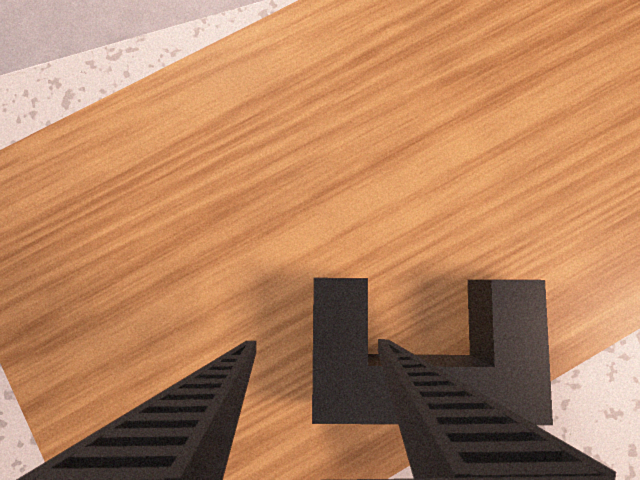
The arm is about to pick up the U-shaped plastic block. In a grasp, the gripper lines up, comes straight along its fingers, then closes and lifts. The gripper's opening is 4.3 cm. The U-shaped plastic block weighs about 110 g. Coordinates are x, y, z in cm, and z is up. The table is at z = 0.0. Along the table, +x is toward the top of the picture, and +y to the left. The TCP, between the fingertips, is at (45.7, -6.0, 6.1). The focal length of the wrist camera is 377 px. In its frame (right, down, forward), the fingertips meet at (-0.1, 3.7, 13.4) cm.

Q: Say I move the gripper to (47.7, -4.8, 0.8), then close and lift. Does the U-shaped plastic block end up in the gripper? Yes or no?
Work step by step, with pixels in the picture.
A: Open fingertips: (250, 287) and (336, 286)
Their height above the table: 0.8 cm
Way in: a finger hits the U-shaped plastic block at (344, 303).
Answer: No

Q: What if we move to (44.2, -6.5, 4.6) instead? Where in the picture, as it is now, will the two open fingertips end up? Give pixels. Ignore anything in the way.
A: (276, 379) and (386, 377)

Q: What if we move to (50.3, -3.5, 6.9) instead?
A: (184, 215) and (308, 214)

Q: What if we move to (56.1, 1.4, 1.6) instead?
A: (127, 118) and (213, 117)

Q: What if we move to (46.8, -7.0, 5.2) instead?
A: (286, 313) and (398, 312)
